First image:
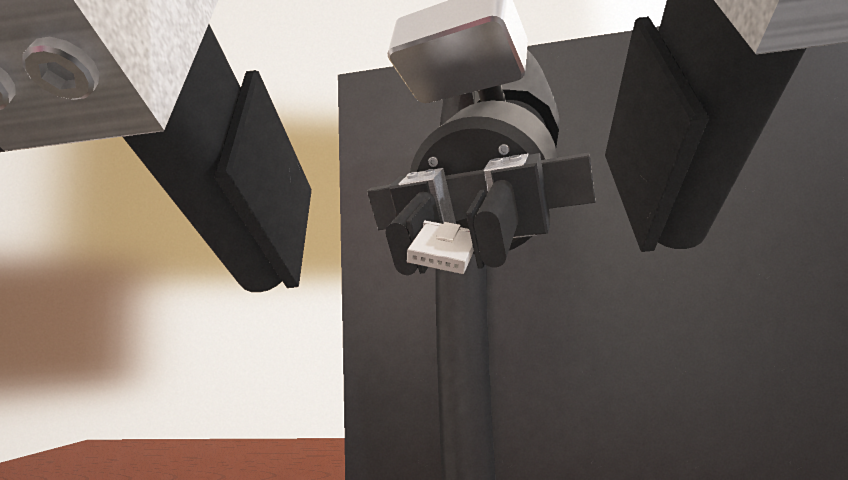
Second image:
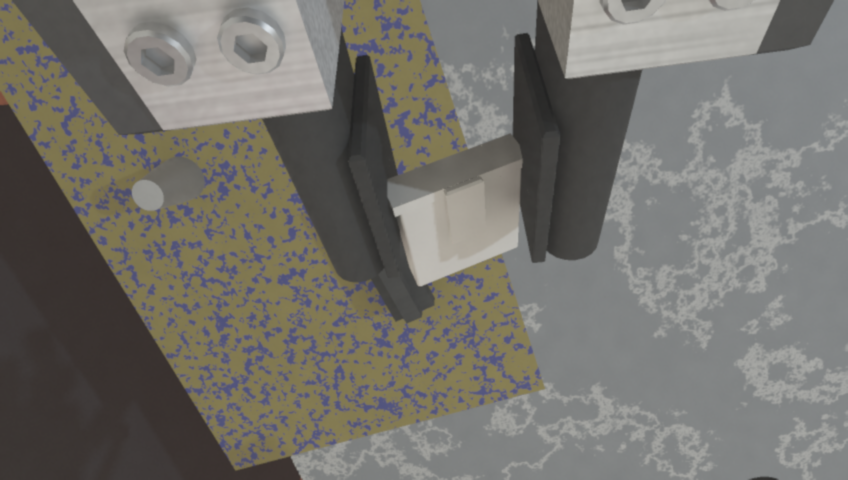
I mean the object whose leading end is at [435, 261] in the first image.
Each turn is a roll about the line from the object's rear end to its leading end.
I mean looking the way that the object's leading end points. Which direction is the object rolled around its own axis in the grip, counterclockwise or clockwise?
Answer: counterclockwise
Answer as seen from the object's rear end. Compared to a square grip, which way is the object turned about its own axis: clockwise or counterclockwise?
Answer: counterclockwise
